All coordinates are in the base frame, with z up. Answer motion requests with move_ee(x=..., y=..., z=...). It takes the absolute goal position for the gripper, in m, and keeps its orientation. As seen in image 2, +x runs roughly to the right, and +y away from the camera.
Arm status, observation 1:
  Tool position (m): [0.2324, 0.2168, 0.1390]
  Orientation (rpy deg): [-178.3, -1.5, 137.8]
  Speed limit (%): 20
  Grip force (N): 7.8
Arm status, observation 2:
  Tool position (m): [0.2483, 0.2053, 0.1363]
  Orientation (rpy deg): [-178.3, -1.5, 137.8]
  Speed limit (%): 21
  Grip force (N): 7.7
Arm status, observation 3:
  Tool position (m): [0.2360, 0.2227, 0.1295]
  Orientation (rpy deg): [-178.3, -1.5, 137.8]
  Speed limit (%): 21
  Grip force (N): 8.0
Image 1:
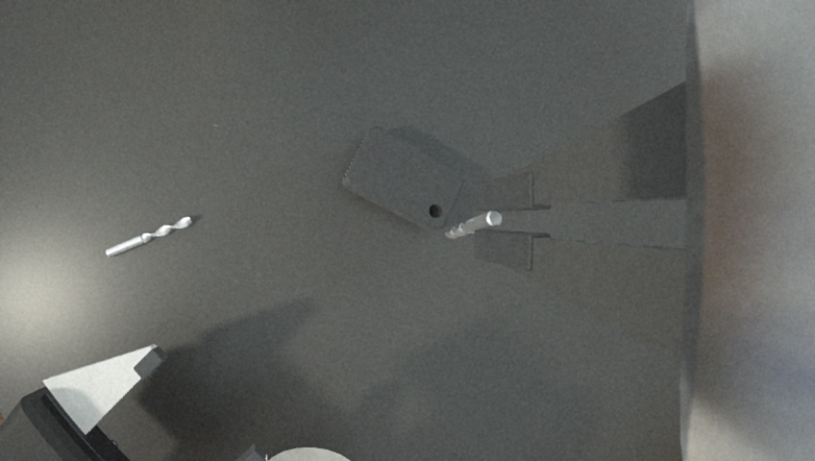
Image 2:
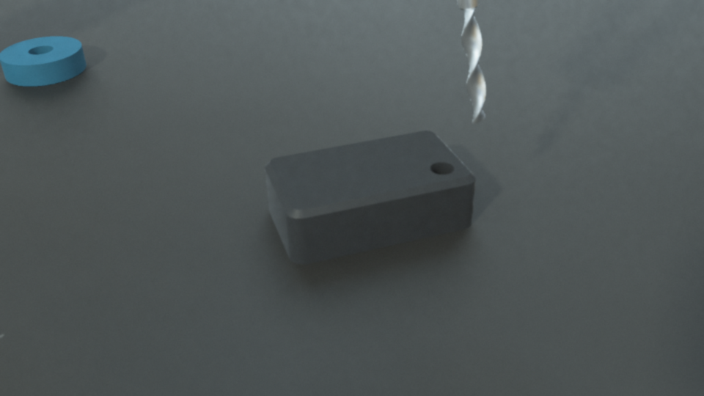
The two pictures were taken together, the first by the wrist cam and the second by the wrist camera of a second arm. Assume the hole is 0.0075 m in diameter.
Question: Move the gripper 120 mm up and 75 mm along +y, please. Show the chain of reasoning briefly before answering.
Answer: Now at [0.2360, 0.2227, 0.1295]
Move by [0.0000, 0.0750, 0.1200]
x: 0.2360 + 0.0000 = 0.2360
y: 0.2227 + 0.0750 = 0.2977
z: 0.1295 + 0.1200 = 0.2495
Final answer: move_ee(x=0.2360, y=0.2977, z=0.2495)
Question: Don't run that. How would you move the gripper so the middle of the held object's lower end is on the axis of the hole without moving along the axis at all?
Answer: move_ee(x=0.2269, y=0.2303, z=0.1295)
